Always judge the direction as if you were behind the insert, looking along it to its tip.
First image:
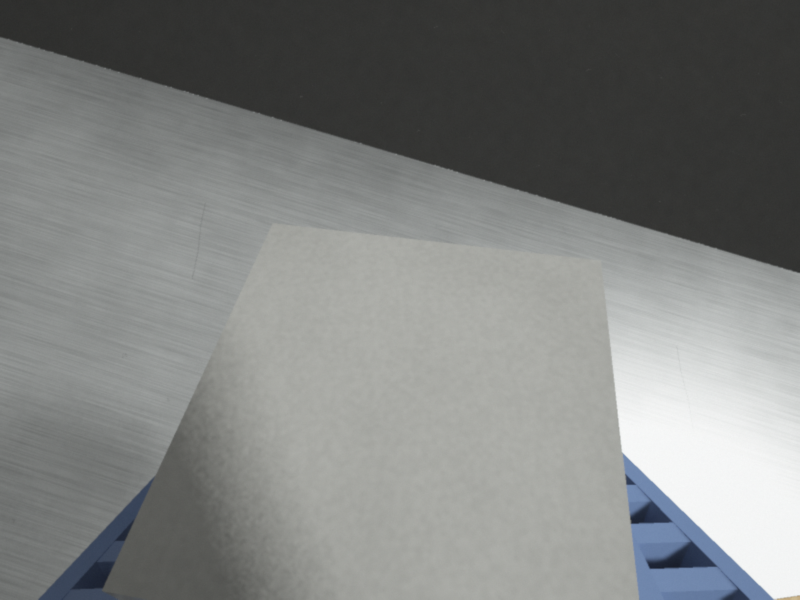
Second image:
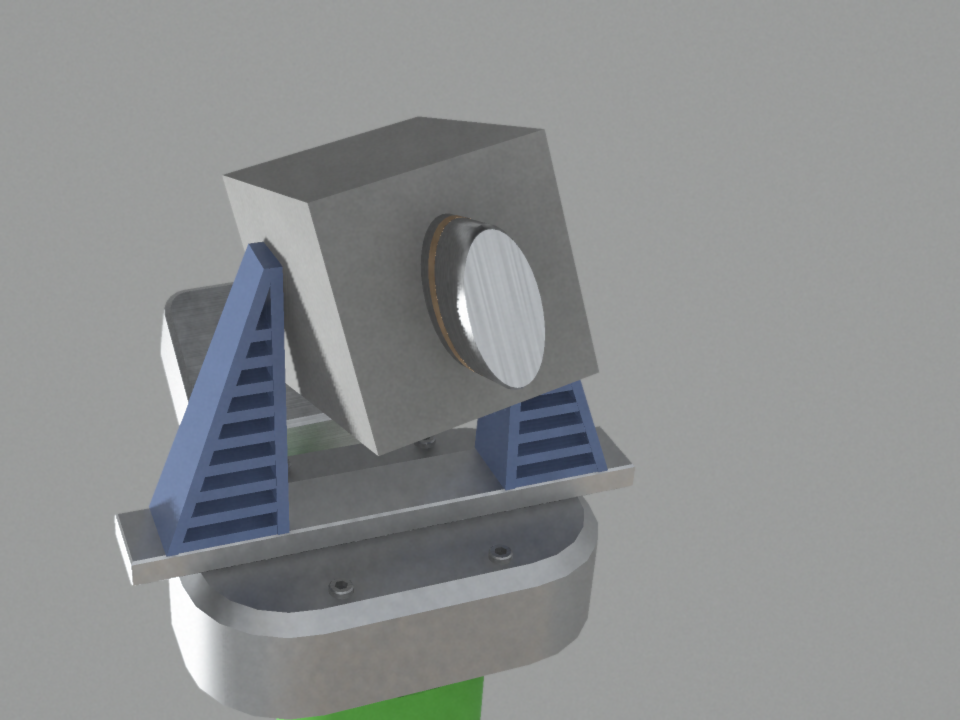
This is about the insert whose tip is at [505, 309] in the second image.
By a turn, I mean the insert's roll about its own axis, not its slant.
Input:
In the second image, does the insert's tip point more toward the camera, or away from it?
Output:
toward
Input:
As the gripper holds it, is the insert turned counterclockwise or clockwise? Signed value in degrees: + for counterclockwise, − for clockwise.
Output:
-11
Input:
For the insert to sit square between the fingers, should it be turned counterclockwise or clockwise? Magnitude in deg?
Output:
counterclockwise, 11°
